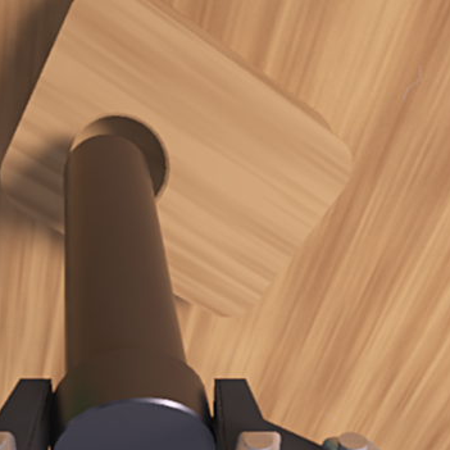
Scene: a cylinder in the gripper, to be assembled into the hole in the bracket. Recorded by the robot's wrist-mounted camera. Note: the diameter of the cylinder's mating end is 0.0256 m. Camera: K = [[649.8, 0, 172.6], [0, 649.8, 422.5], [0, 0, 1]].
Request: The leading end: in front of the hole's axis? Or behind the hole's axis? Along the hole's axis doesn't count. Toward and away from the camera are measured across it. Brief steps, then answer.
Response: Leading end at x=107, y=177, hole at x=118, y=168
Gap along the axis ≈ 15.1 mm
Pushed straight in, it lands at x=109, y=161
Its miss has a component of 5.4 px toward the viewer
Scale that way ≈ 3.21 px/mm
Offset = 5.4 / 3.21 = 1.7 mm
=> In front
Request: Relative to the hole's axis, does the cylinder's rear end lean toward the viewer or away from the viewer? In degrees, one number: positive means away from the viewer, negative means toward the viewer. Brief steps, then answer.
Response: If it were straight, the cylinder would be seen about 19° from end-on
It's seen about 26° from end-on
Its rear end leans 26 - 19 = 7° away from the viewer, so its leading end points toward the viewer
=> 7
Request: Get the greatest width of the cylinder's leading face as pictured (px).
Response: 86 px
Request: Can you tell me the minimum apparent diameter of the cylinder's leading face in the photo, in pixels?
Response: 82 px
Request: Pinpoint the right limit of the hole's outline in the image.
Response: x=165, y=175
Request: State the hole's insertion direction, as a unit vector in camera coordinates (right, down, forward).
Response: [-0.04, -0.63, 0.77]
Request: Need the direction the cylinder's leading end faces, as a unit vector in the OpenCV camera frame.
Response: [-0.12, -0.72, 0.68]
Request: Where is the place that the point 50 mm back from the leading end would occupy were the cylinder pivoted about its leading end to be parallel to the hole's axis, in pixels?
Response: x=97, y=248
